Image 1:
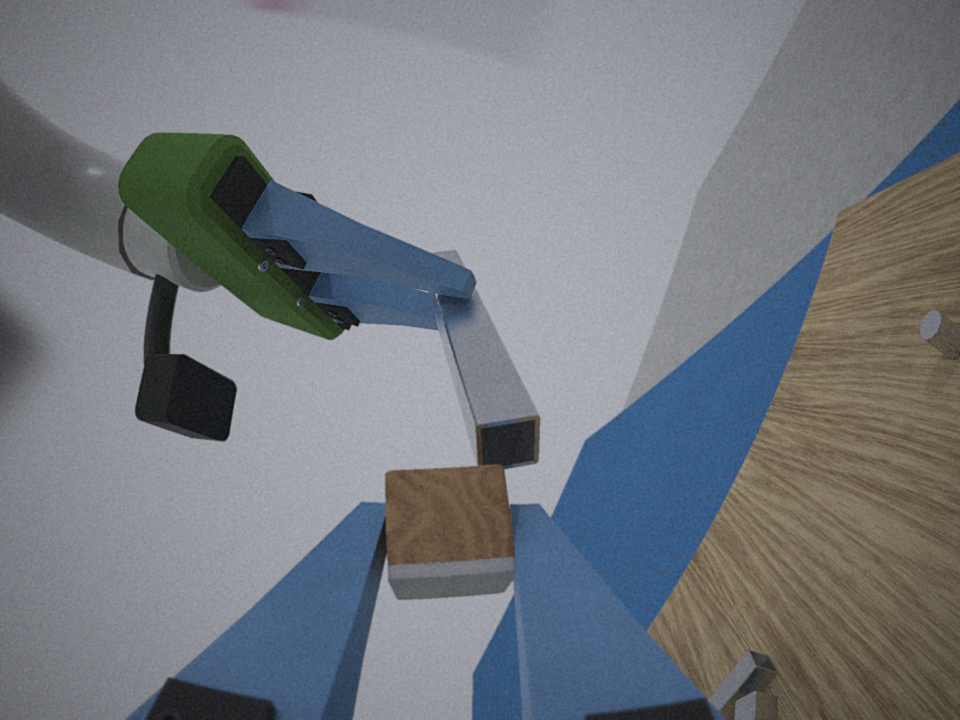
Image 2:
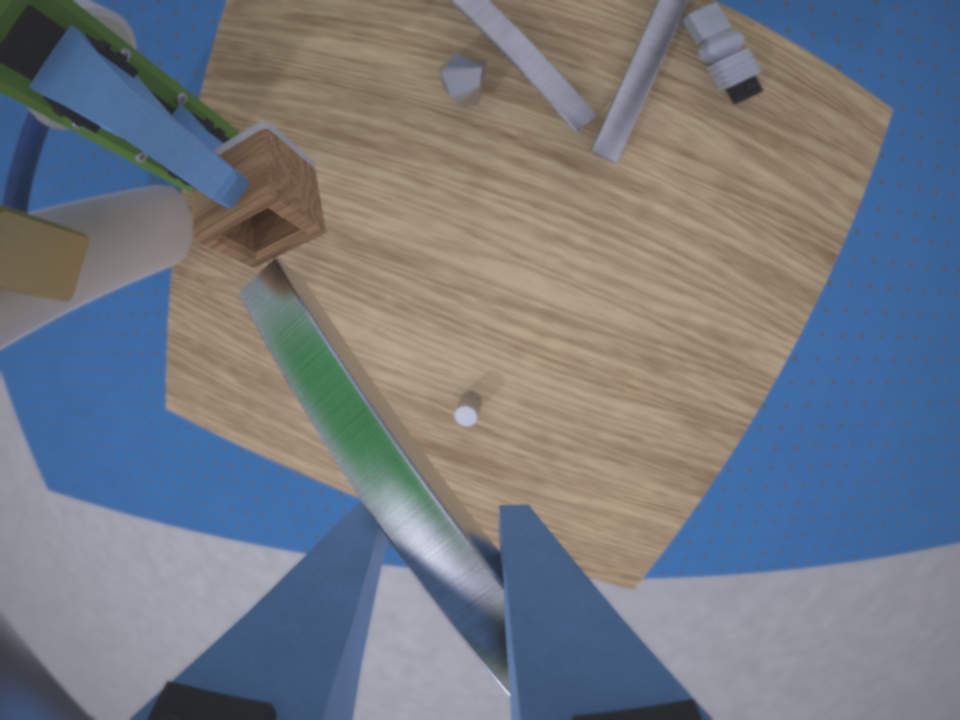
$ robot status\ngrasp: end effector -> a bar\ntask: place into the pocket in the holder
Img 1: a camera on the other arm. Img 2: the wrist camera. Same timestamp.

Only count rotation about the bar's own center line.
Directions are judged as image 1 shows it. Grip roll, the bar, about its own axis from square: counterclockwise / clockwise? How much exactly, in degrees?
18° clockwise
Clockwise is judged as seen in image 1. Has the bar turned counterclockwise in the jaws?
no
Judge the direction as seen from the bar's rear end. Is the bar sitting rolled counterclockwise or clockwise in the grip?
counterclockwise
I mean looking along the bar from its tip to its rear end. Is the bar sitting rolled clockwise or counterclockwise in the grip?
clockwise
